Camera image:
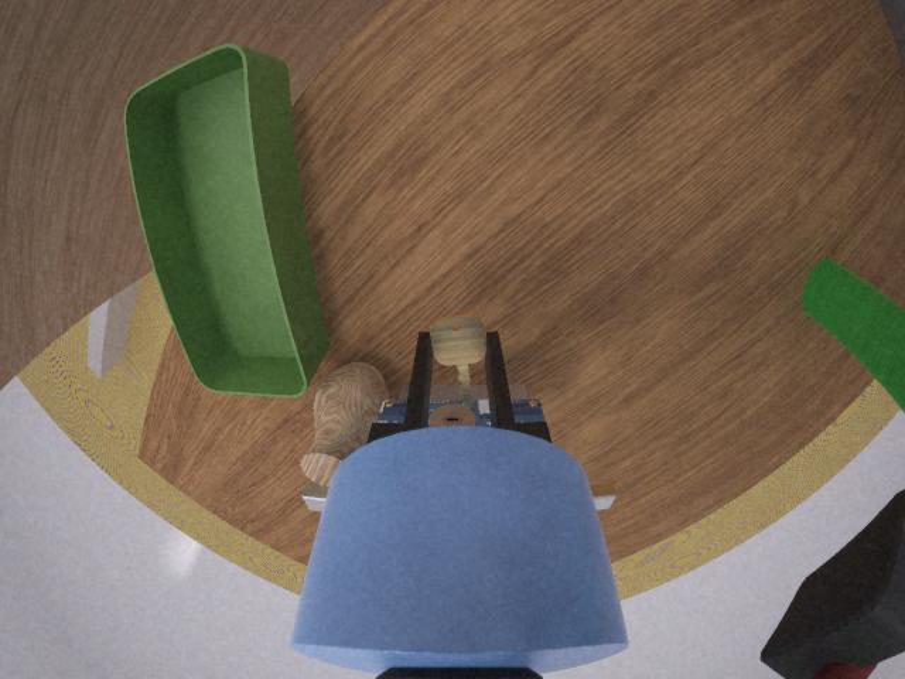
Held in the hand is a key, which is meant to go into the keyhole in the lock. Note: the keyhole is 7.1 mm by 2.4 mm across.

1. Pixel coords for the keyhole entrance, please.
(452, 419)

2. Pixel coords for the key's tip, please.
(467, 408)

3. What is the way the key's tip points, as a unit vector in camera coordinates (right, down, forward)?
[0.13, 0.86, 0.50]

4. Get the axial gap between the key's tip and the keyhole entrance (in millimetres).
9.0 mm

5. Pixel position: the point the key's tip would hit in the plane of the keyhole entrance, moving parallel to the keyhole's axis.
(467, 419)

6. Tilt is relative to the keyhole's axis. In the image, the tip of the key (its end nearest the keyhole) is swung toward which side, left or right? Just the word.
right

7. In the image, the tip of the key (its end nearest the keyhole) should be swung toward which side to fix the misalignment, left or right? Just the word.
left

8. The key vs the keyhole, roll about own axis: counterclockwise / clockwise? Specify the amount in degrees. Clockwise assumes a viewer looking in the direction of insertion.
Unclear from this view: somewhere between 36° clockwise and 7° counterclockwise. A closer look or another angle would help.

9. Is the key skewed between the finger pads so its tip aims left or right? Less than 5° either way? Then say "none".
right

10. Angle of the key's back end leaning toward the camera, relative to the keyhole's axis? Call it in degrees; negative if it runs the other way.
-1

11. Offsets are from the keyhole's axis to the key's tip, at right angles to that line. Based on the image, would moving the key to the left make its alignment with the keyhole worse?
No
